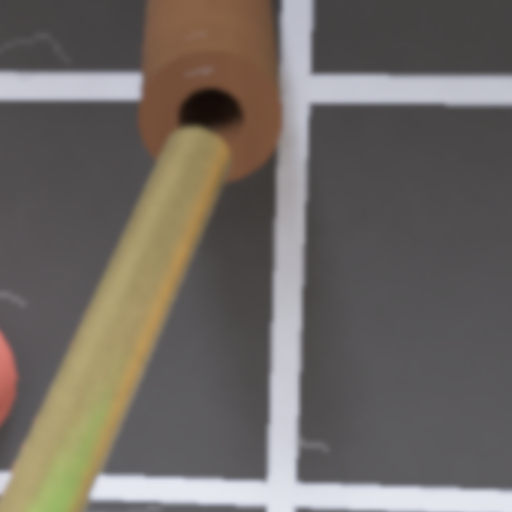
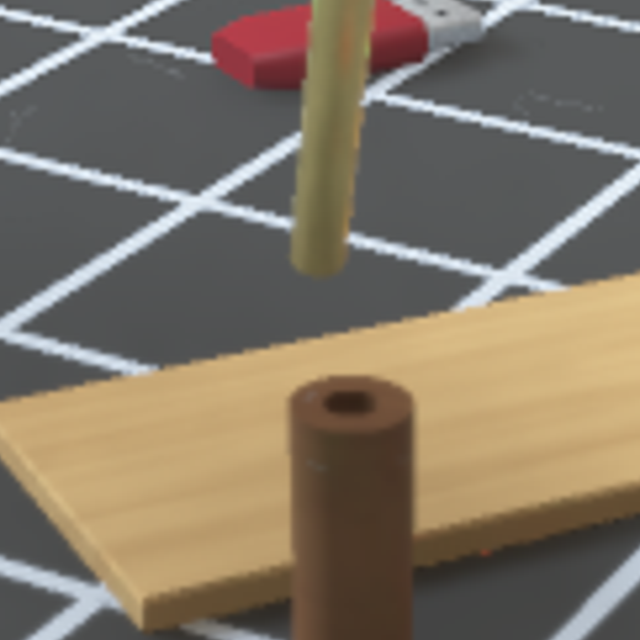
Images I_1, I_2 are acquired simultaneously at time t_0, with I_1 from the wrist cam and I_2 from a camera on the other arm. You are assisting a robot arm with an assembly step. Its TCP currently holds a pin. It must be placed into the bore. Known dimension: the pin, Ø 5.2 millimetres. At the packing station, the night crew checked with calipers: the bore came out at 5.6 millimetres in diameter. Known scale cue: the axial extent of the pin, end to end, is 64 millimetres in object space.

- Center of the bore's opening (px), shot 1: [210, 117]
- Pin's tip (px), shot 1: [198, 155]
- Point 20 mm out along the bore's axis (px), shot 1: [211, 217]
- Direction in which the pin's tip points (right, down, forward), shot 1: [0.38, -0.58, 0.72]
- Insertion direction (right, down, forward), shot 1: [0.14, -0.37, 0.92]
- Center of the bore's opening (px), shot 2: [351, 403]
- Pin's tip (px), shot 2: [317, 257]
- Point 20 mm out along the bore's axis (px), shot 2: [349, 206]
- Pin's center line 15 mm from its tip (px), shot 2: [330, 134]
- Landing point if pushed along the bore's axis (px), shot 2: [320, 400]
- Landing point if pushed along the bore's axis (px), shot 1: [198, 86]

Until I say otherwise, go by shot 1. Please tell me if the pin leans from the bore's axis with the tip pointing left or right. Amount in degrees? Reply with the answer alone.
15.5 deg right

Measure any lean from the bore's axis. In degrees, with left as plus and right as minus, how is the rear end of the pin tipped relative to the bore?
+15.5°

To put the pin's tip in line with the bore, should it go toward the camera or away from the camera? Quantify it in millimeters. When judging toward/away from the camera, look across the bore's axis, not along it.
2.9 mm away

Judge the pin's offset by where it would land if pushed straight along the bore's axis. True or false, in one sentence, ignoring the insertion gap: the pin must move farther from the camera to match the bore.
True, it must move farther from the camera.

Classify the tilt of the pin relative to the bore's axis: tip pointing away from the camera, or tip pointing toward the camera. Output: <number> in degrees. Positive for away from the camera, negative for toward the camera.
-15.3

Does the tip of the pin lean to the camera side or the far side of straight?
It leans to the camera side, by 15.3°.

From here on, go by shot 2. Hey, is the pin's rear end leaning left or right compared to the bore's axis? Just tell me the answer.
Right
